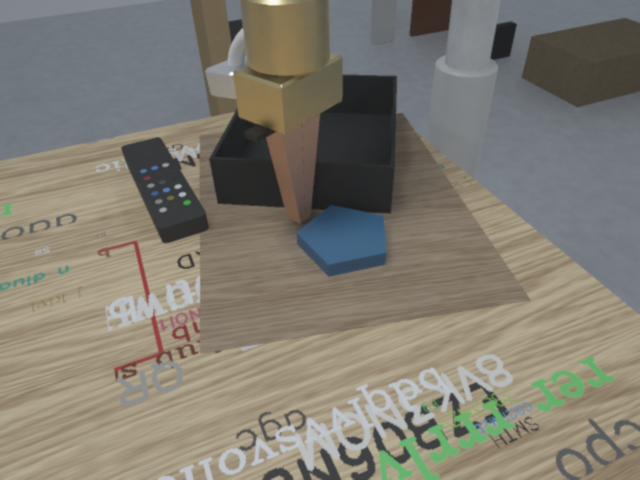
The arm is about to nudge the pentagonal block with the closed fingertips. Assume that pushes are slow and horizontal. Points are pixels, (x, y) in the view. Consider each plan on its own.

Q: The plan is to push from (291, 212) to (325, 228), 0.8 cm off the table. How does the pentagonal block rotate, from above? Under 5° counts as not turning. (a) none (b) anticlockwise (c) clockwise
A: a

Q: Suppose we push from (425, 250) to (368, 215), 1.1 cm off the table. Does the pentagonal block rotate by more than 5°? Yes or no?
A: Yes
